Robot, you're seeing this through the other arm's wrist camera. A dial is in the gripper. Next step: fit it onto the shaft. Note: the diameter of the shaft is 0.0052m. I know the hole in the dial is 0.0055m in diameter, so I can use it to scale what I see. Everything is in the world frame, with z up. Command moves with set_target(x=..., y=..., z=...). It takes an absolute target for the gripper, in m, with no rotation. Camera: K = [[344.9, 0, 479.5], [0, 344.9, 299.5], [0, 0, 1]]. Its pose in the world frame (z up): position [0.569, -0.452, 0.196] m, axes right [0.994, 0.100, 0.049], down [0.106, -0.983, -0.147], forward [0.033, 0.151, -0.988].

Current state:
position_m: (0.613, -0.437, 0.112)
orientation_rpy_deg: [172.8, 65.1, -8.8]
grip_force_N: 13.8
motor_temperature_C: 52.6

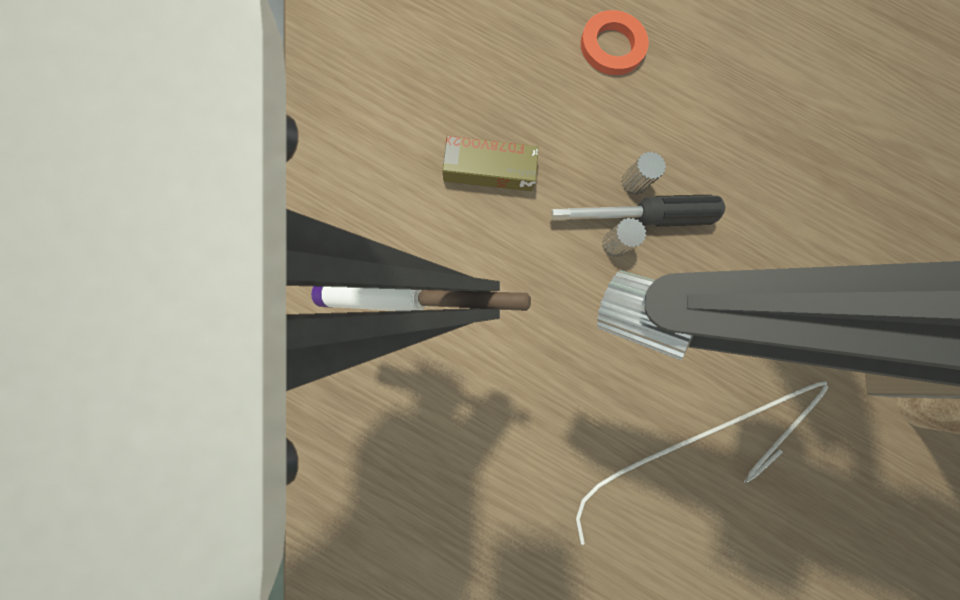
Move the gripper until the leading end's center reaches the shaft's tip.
set_target(x=0.593, y=-0.439, z=0.105)

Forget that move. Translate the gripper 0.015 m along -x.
set_target(x=0.598, y=-0.437, z=0.112)
